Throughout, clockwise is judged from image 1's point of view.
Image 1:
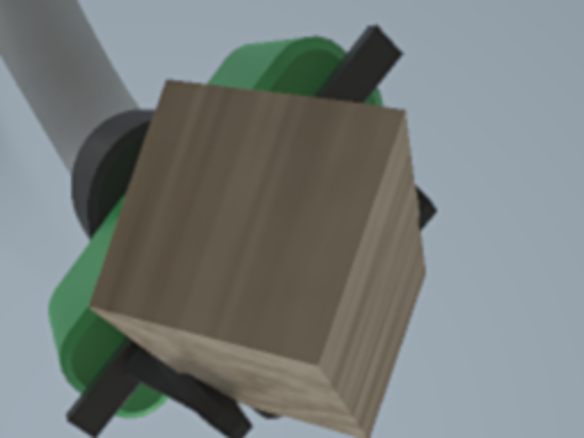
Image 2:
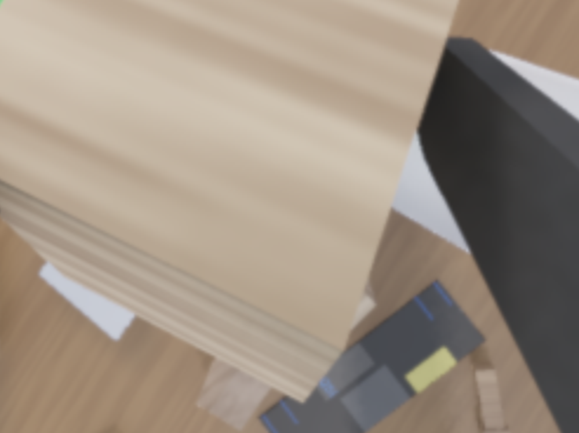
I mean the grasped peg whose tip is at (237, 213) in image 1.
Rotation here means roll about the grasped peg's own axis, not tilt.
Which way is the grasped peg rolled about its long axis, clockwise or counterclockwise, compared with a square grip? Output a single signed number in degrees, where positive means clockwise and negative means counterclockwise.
-25
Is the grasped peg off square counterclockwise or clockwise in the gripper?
Counterclockwise
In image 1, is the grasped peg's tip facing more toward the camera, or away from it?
Toward
